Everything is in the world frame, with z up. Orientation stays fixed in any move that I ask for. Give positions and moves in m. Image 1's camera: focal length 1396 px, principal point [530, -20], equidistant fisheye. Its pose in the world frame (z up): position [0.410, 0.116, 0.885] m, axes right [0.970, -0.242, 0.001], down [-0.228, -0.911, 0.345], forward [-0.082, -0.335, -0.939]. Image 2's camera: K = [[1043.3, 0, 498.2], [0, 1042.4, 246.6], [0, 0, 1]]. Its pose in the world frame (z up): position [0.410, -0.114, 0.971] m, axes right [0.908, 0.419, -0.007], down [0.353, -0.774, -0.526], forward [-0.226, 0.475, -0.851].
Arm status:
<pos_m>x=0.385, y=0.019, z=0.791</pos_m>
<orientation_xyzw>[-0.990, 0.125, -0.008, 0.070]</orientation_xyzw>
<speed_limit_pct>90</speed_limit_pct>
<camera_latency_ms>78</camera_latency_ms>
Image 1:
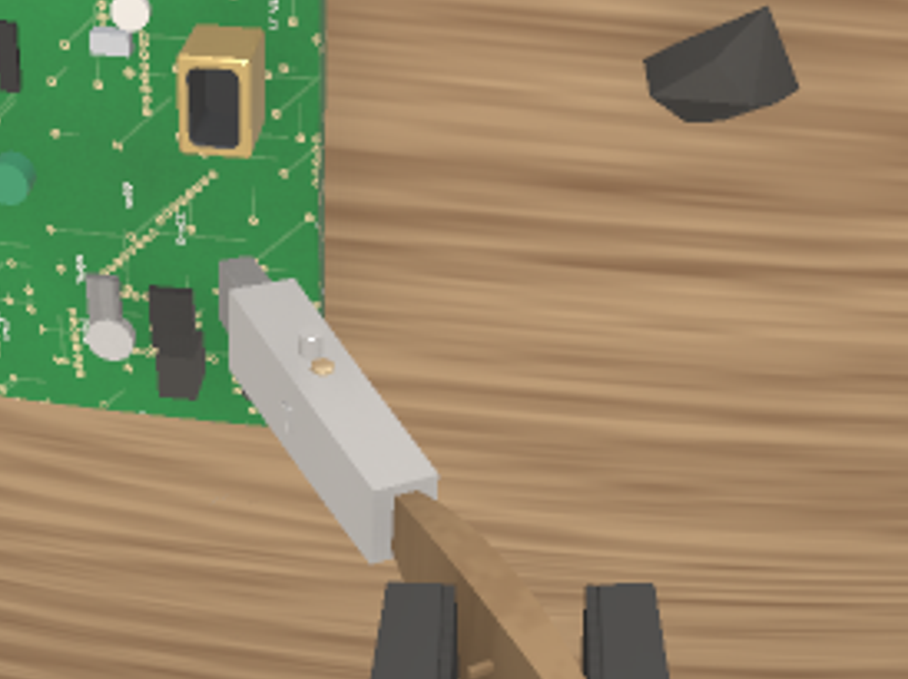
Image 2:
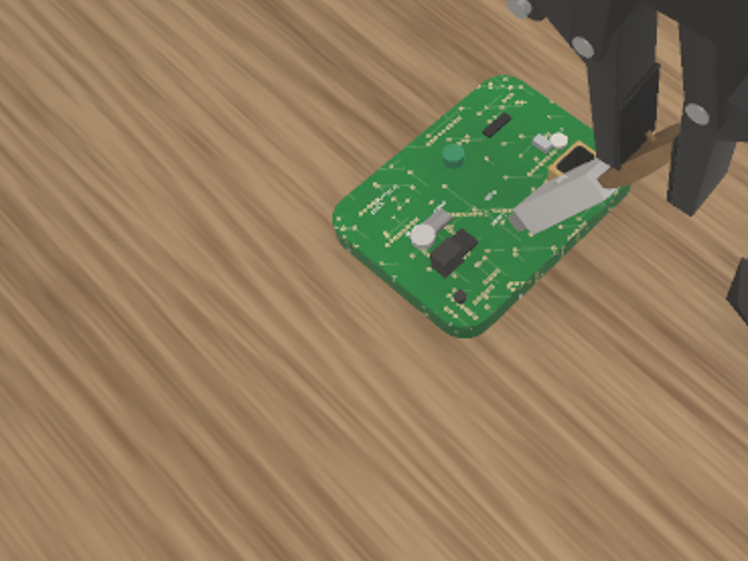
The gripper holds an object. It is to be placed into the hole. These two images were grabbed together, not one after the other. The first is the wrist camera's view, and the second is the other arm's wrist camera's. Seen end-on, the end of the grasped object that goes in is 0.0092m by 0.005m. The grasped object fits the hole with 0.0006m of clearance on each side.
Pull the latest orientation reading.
[-0.990, 0.125, -0.008, 0.070]

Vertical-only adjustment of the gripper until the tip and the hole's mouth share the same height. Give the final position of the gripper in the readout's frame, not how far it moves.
x=0.385, y=0.019, z=0.789
